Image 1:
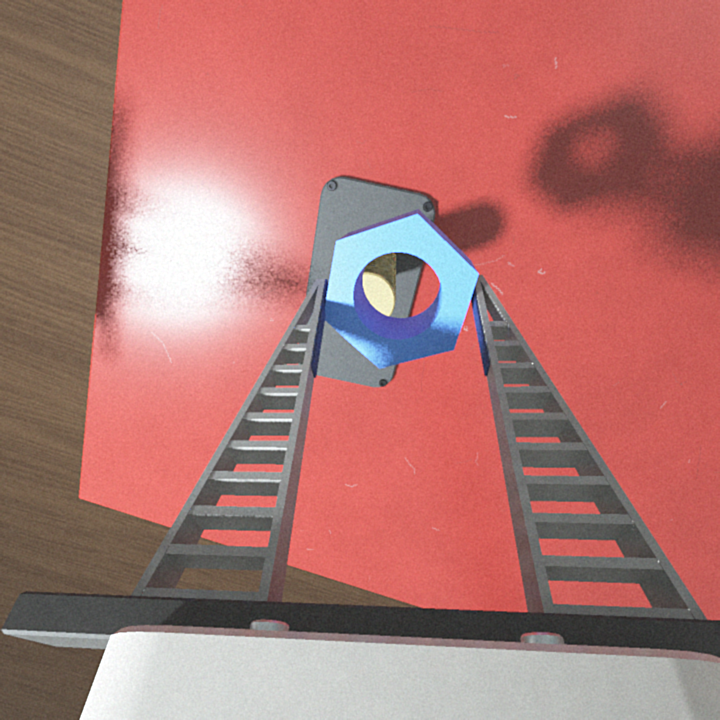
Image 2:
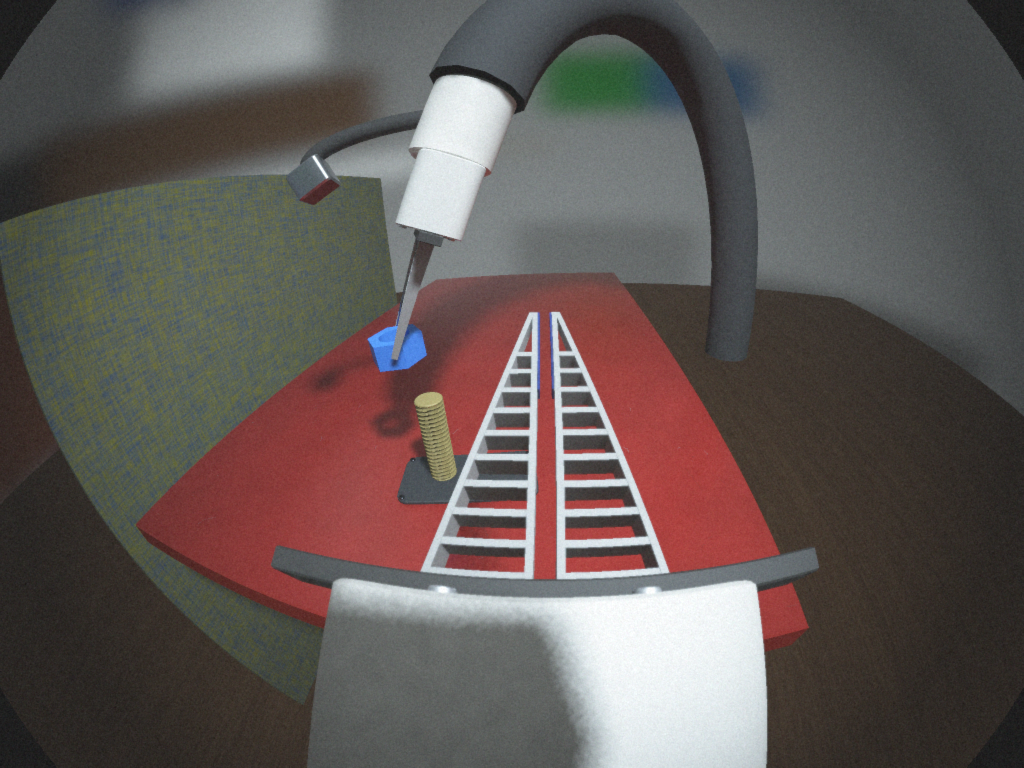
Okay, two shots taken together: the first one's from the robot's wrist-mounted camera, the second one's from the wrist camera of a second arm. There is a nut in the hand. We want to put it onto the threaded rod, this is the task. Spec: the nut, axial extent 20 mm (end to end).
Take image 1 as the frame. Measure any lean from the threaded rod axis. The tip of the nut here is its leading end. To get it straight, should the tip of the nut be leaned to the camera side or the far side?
Lean it 2° to the camera side.
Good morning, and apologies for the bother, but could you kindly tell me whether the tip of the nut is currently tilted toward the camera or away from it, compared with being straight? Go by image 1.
Away
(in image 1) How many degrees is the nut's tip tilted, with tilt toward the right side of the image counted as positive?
4°
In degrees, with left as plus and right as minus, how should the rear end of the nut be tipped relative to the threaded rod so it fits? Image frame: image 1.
-4°
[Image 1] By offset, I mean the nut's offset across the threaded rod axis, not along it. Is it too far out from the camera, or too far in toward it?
Too far in toward the camera, 18.2 mm.
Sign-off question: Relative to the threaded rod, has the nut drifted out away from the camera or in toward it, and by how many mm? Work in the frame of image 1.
In toward the camera, 18.2 mm
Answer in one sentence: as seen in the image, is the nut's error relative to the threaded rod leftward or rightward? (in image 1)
Its error is rightward.
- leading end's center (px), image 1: (401, 281)
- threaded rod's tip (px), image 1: (366, 301)
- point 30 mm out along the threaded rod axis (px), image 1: (361, 327)
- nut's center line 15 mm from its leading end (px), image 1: (398, 292)
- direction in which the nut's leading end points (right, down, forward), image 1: [0.14, -0.39, 0.91]
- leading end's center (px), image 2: (399, 358)
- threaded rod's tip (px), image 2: (428, 398)
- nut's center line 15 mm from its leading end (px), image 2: (395, 341)
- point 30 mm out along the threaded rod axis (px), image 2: (421, 363)
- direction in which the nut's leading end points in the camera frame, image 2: [0.10, 0.85, 0.51]
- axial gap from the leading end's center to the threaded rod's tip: 32.1 mm
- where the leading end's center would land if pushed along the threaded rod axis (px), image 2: (407, 394)
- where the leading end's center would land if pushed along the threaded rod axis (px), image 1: (400, 259)
